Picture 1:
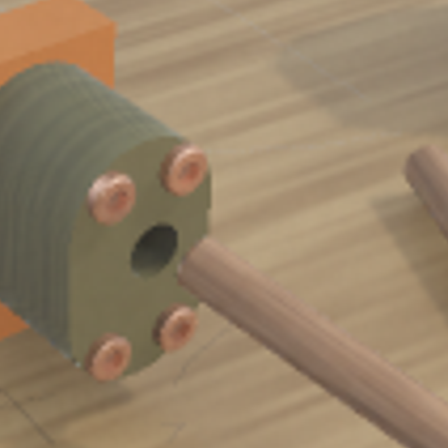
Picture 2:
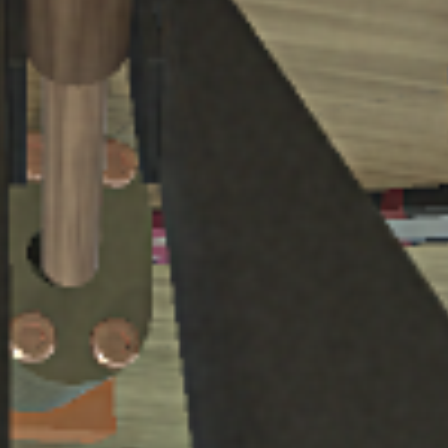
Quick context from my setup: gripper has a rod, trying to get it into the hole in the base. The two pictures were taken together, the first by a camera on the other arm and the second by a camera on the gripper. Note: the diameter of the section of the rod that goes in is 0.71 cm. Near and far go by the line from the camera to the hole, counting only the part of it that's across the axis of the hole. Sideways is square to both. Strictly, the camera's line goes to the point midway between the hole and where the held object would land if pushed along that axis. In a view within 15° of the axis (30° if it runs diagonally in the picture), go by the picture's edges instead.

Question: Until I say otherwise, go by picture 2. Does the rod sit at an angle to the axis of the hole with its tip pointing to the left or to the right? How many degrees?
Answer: 14° right

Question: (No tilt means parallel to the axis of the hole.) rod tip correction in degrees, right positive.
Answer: -14

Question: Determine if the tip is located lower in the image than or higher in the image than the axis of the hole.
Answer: lower

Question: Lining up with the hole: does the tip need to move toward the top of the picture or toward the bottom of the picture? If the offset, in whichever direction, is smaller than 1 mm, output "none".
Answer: up

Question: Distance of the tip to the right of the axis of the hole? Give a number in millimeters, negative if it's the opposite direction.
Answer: 0

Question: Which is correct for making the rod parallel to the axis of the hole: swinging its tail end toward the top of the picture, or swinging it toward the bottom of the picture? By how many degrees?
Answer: 14° down

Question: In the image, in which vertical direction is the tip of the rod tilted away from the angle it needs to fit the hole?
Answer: Down
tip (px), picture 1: (191, 258)
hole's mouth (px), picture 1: (154, 251)
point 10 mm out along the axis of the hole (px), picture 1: (204, 289)
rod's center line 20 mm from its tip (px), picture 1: (322, 351)
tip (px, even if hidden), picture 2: (70, 263)
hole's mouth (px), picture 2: (55, 254)
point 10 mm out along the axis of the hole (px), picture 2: (77, 235)
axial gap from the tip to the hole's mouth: 7 mm
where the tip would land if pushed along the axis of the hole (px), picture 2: (55, 276)
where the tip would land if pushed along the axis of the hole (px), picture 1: (155, 232)
